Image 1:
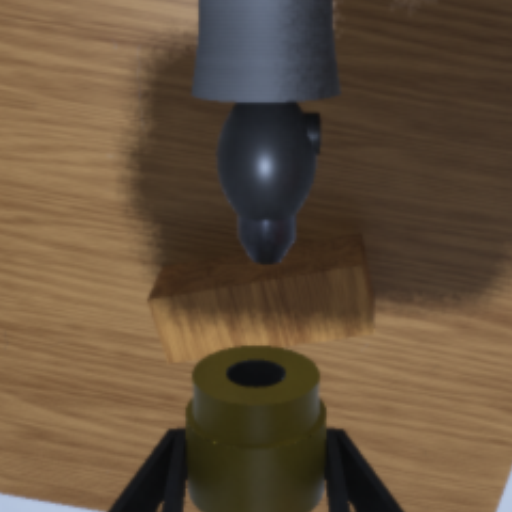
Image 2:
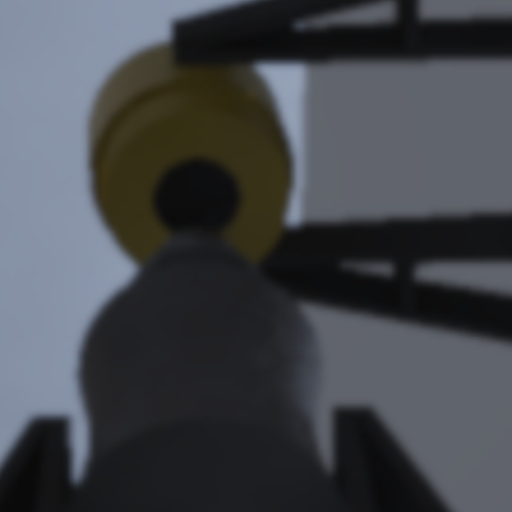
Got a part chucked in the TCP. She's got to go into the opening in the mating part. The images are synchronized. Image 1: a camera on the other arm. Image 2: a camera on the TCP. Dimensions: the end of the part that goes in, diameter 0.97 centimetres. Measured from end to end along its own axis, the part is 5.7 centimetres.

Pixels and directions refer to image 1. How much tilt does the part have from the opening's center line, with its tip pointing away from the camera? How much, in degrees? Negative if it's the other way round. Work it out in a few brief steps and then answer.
Tip at (266, 259)
30 mm back along its center line: (266, 76)
If it were straight, that would be at (267, 77)
The difference has a component of 1.6 px further from the camera
At about 0.98 px/mm, that's 1.6 / 0.98 = 1.6 mm
Its tail end leans asin(1.6 / 30) = 3° that way, so its tip points nearer to the camera
Final answer: -3

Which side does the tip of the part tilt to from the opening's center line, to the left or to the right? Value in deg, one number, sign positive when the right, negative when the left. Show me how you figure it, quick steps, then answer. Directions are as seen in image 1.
Tip at (266, 259)
30 mm back along its center line: (266, 76)
If it were straight, that would be at (267, 77)
The difference has a component of 1.9 px to the left
At about 6.42 px/mm, that's 1.9 / 6.42 = 0.3 mm
Its tail end leans asin(0.3 / 30) = 1° that way, so its tip points to the right
Final answer: +1
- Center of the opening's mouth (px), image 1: (256, 373)
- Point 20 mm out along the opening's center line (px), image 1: (256, 267)
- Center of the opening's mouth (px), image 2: (197, 199)
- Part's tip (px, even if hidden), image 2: (196, 255)
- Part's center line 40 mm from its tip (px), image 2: (202, 439)
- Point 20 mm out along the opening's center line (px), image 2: (209, 267)
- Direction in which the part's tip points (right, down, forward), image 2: [-0.01, -0.38, 0.93]
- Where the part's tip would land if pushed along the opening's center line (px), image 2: (184, 185)
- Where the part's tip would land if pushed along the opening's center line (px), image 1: (266, 369)
